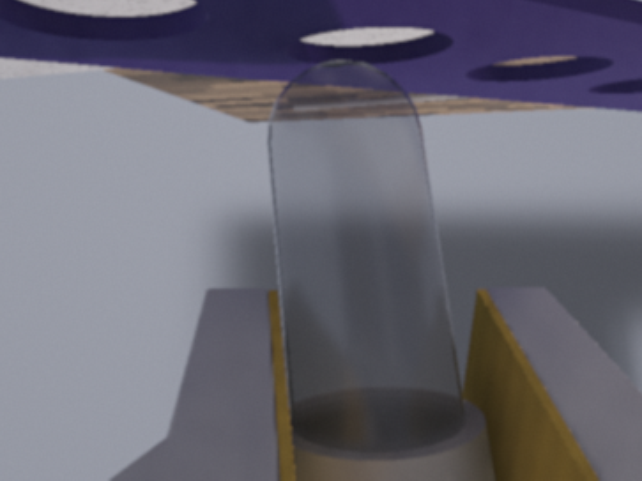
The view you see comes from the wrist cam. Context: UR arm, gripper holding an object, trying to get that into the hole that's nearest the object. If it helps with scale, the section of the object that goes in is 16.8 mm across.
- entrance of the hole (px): (366, 49)
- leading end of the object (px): (334, 64)
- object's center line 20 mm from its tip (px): (356, 249)
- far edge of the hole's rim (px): (365, 64)
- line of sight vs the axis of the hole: 77.6°
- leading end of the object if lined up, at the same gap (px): (367, 60)
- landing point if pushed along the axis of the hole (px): (334, 52)
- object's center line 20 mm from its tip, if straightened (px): (343, 249)
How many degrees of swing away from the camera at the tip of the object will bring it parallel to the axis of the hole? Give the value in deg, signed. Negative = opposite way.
-1.5
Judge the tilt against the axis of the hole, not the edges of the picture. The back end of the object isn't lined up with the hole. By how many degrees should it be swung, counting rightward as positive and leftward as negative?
-4.0°
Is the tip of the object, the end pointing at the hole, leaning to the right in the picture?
No
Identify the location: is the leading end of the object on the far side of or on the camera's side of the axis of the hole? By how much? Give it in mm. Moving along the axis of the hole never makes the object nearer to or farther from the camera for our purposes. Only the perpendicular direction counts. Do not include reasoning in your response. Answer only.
1.0 mm to the far side
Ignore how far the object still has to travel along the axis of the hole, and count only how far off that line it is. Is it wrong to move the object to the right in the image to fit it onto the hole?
No
